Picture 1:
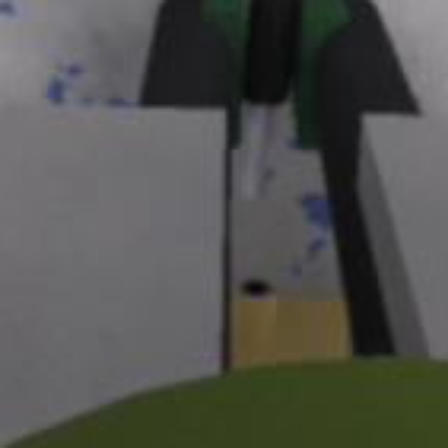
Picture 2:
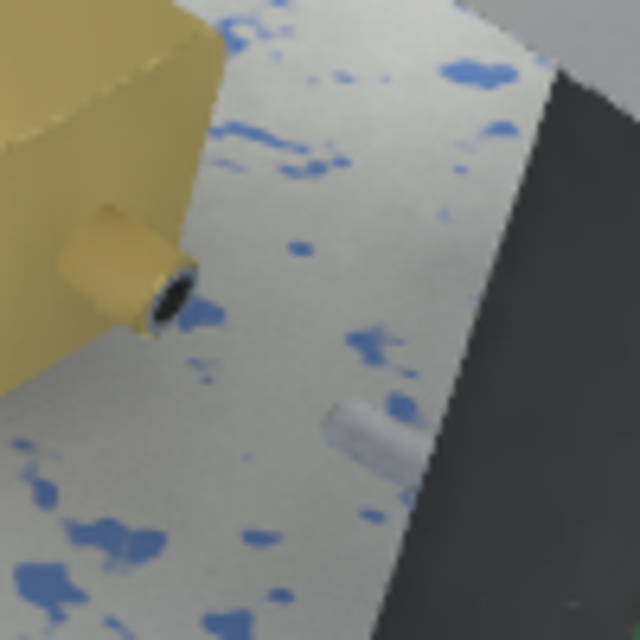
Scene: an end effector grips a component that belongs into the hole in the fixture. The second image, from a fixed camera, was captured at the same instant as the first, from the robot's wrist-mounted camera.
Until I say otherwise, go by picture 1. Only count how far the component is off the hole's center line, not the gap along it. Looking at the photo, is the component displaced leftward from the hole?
Yes
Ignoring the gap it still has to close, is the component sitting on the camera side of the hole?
No
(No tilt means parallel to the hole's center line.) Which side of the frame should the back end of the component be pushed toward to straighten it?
Left
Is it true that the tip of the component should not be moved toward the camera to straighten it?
No
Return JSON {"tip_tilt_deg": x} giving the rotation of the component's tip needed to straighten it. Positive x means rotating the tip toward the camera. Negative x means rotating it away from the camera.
{"tip_tilt_deg": 5.6}
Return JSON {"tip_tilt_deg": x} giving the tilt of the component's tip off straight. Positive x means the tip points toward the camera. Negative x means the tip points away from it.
{"tip_tilt_deg": -5.6}
